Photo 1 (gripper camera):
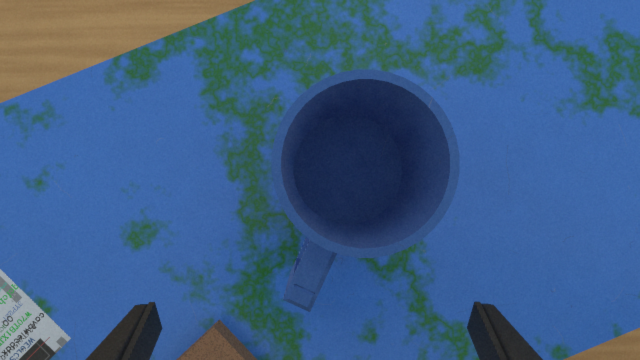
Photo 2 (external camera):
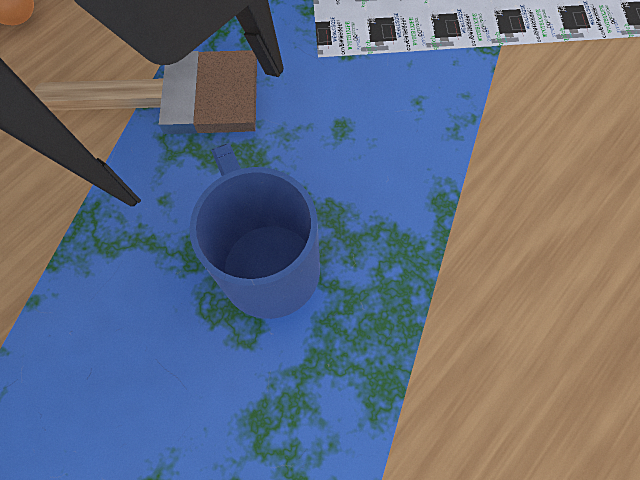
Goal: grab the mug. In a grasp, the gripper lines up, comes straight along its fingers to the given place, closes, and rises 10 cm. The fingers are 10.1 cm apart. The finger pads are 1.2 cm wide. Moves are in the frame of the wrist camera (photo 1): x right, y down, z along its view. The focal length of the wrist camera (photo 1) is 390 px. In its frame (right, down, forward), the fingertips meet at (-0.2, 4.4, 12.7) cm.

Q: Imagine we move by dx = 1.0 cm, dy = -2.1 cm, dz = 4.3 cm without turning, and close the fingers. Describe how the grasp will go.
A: It's held firmly, and lifts cleanly.

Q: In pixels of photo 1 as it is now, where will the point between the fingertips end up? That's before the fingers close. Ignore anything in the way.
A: (339, 231)
